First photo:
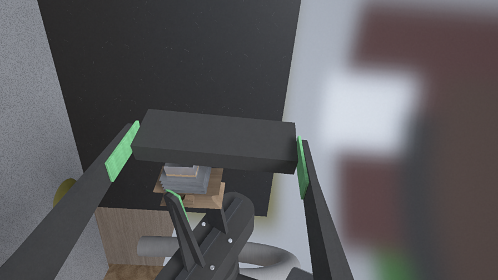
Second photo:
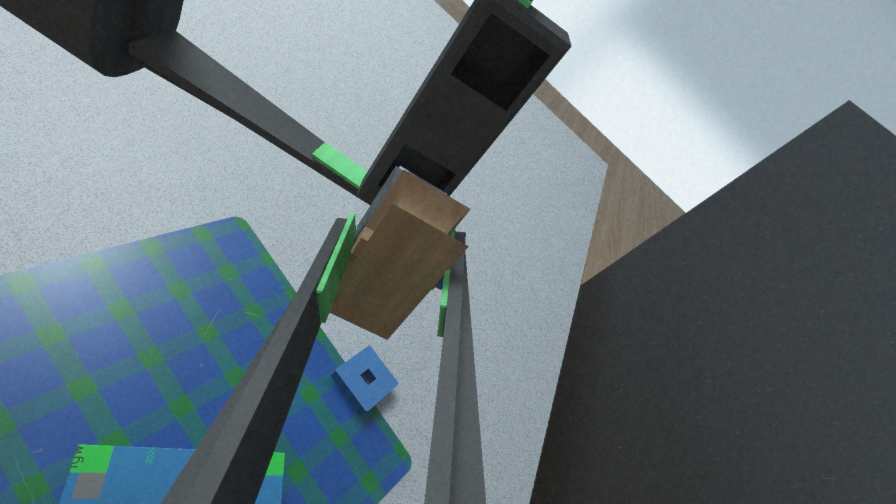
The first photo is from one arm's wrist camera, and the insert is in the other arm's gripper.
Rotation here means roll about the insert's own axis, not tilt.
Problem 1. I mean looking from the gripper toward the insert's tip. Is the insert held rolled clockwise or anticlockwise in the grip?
clockwise

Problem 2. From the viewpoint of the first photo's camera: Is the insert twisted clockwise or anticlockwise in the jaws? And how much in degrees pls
anticlockwise, 28 deg

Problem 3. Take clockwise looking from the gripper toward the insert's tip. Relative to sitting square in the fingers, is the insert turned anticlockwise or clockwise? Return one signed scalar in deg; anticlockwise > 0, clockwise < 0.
-28

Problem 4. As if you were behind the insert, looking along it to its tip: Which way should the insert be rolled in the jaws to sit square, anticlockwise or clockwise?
anticlockwise
